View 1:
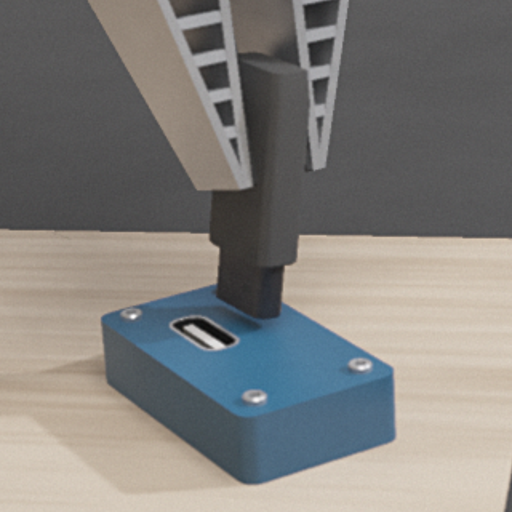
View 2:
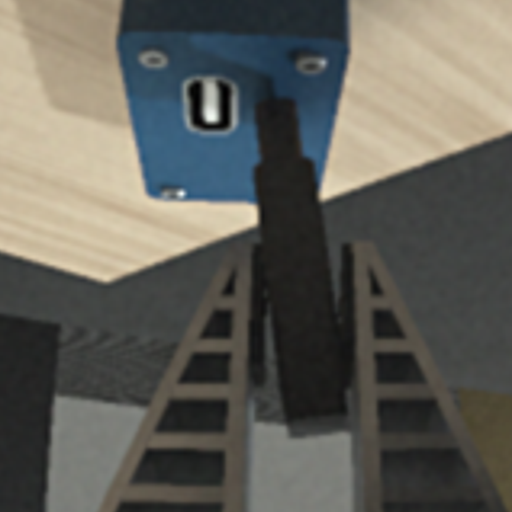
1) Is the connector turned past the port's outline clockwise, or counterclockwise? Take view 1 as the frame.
counterclockwise
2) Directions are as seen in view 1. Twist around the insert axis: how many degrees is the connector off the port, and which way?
4°, counterclockwise
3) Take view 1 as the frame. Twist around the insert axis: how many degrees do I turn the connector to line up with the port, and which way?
4°, clockwise
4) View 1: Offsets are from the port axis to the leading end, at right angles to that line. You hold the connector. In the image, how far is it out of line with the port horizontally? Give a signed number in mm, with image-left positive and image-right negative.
-8.9 mm
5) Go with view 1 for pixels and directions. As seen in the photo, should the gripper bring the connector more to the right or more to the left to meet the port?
It should bring it more to the left.
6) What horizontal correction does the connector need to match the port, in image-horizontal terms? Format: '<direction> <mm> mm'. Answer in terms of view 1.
left 8.9 mm
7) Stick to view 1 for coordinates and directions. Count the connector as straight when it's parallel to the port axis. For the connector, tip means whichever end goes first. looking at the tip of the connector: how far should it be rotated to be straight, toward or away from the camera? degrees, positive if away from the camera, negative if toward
+4°
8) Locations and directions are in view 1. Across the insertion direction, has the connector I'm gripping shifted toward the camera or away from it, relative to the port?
It has shifted away from the camera.
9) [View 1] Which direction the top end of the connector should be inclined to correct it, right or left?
It should be inclined to the left.
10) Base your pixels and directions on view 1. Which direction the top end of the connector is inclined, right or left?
It is inclined to the right.
